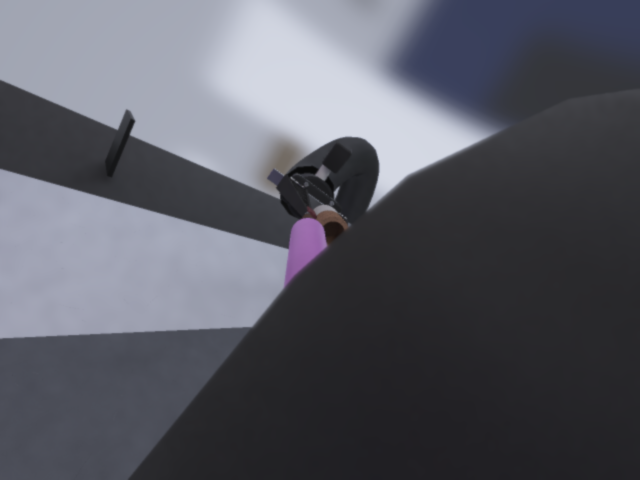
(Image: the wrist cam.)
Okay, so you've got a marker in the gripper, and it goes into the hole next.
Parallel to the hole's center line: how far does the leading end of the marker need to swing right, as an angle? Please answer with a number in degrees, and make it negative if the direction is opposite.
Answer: -4
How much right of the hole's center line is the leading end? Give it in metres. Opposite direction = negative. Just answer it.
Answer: -0.0171
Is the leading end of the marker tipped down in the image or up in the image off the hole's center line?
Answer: up
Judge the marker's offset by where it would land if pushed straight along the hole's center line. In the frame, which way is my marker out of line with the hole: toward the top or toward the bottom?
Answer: top
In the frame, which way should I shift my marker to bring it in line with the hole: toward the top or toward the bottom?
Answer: bottom
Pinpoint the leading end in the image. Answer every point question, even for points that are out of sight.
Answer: (307, 213)
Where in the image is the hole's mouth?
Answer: (332, 233)
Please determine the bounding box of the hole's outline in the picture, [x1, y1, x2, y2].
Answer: [320, 221, 344, 245]
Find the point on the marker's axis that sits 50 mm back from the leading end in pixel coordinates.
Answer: (308, 248)
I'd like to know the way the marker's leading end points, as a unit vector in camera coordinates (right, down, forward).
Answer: [-0.04, -0.36, 0.93]
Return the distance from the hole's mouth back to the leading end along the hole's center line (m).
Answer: 0.0165 m
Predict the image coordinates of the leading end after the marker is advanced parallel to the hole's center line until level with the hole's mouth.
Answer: (305, 207)
